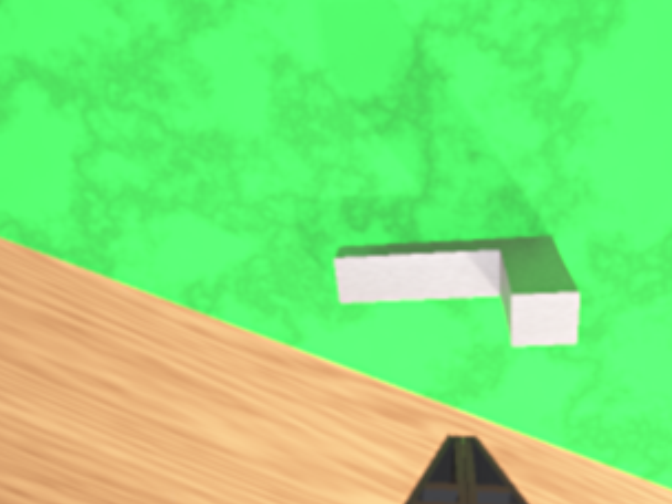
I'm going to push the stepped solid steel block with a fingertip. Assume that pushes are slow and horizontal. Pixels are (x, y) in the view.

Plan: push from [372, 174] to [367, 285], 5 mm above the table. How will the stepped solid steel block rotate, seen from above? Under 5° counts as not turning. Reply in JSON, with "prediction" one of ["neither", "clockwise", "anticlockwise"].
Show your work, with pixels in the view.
In the view, it goes mostly down.
The center of mass is at [482, 279]. Projected to the push's height, it's at [479, 265].
The push's line passes left of the center of mass.
Pushing down, left of the center of mass, turns it counterclockwise.
Answer: {"prediction": "anticlockwise"}
